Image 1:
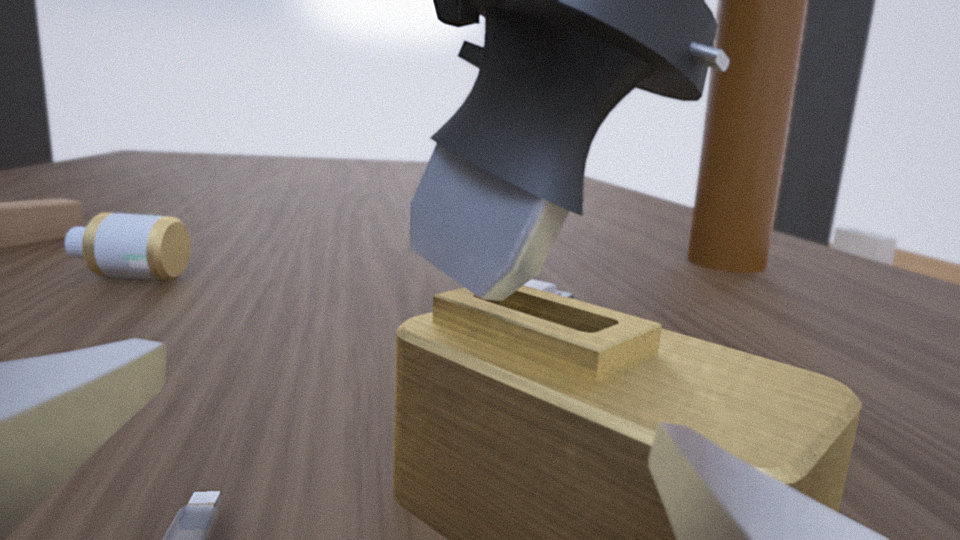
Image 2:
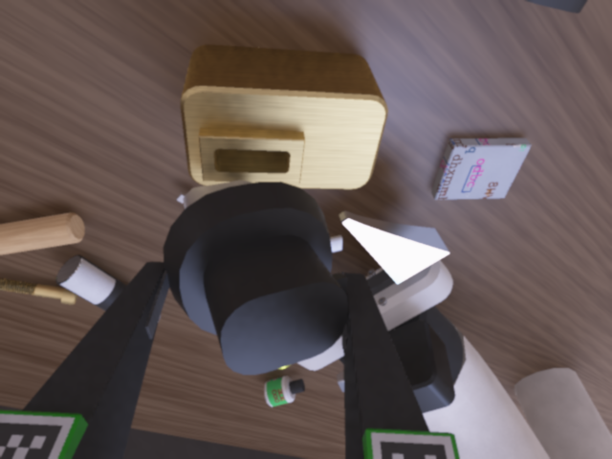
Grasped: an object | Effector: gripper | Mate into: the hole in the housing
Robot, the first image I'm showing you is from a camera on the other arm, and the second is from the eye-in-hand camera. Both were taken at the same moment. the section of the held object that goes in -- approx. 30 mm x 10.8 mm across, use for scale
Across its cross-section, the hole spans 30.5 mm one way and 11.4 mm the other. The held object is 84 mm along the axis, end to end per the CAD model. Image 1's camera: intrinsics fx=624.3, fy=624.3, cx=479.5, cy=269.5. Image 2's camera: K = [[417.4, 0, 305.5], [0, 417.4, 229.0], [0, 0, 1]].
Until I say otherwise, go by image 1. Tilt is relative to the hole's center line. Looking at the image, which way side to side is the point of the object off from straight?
Left
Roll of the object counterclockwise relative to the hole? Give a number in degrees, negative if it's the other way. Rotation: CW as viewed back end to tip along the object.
+3
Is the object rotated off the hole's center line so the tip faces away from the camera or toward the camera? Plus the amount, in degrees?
Toward, 1°
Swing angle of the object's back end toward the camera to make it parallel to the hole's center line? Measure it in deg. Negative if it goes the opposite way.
+1
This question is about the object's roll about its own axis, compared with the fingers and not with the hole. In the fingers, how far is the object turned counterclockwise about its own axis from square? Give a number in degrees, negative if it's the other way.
+4
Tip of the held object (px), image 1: [455, 273]
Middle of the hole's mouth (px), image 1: [542, 308]
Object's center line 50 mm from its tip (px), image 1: [566, 32]
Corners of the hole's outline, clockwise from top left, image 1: [468, 295], [504, 286], [623, 321], [590, 334]
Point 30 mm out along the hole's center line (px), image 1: [554, 157]
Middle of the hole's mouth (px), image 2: [252, 161]
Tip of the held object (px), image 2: [218, 192]
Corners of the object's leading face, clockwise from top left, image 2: [190, 188], [244, 179], [245, 196], [193, 205]
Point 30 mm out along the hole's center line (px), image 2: [252, 212]
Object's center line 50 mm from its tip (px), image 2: [251, 257]
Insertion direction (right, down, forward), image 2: [-0.09, -0.71, 0.70]
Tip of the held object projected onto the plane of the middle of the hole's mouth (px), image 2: [219, 183]
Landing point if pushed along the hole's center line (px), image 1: [454, 302]
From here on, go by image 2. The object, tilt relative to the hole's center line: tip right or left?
Left
